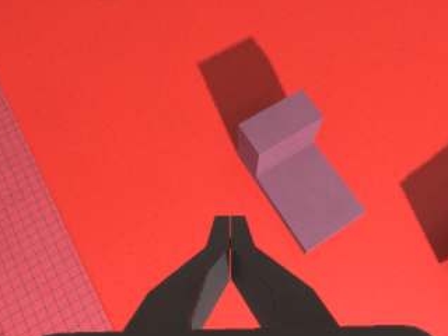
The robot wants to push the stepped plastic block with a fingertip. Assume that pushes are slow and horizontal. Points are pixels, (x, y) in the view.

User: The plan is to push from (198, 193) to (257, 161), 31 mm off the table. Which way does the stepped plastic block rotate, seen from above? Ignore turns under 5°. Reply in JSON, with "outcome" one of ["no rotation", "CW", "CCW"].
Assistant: {"outcome": "no rotation"}
